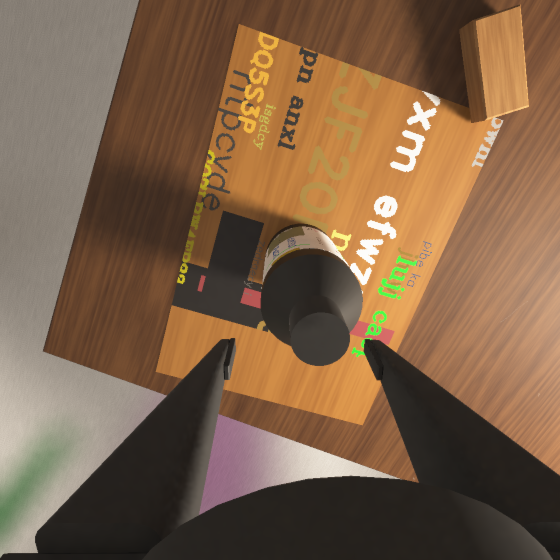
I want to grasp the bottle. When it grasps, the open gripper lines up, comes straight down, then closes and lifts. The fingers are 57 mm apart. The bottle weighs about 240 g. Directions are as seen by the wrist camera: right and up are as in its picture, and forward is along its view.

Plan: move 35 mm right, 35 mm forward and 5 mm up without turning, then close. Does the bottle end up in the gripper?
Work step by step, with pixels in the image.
Open fingertips: [308, 323] and [413, 323]
Their height above the table: 124 mm
Way in: a finger hits the bottle at [311, 351].
Answer: No.

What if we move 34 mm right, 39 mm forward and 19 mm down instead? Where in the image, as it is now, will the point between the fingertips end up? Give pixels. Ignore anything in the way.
[357, 367]

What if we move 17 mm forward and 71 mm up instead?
[298, 194]

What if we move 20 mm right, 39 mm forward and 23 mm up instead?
[331, 291]

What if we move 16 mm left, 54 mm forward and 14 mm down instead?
[268, 353]
